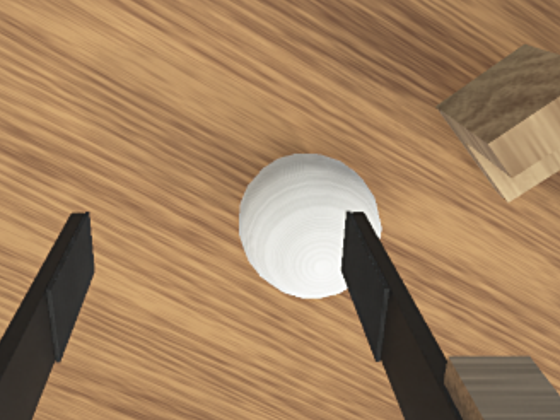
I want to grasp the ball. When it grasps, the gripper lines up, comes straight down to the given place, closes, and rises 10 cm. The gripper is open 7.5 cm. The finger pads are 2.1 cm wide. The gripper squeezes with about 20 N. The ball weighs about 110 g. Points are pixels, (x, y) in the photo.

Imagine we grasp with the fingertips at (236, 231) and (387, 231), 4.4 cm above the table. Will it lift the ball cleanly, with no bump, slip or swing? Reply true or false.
true
